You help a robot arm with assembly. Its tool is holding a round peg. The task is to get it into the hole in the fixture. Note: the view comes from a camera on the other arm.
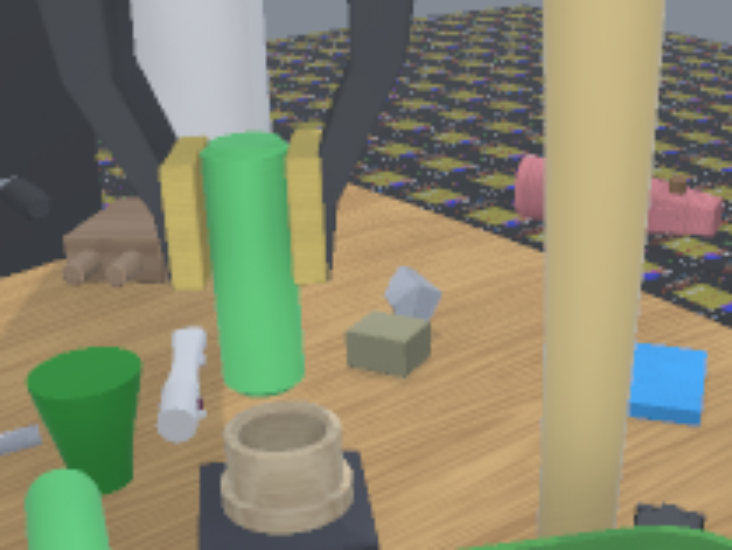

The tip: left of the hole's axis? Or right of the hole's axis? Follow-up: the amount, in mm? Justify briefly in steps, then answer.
Tip at [265, 383], hole at [281, 426]
Gap along the axis ≈ 9.3 mm
Pushed straight in, it lands at [268, 419]
Its miss has a component of 12.7 px left
Scale that way ≈ 4.4 px/mm
Offset = 12.7 / 4.4 = 2.9 mm
Answer: Left, 2.9 mm
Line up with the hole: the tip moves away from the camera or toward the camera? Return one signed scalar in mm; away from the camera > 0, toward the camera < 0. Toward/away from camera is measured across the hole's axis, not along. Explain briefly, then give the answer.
Tip at [265, 383], hole at [281, 426]
Gap along the axis ≈ 9.3 mm
Pushed straight in, it lands at [268, 419]
Its miss has a component of 8.8 px away from the camera
Scale that way ≈ 2.05 px/mm
Offset = 8.8 / 2.05 = 4.3 mm
Answer: -4.3
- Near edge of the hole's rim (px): [283, 448]
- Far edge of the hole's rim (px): [279, 406]
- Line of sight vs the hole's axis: 62 degrees
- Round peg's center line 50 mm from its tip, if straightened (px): [246, 170]
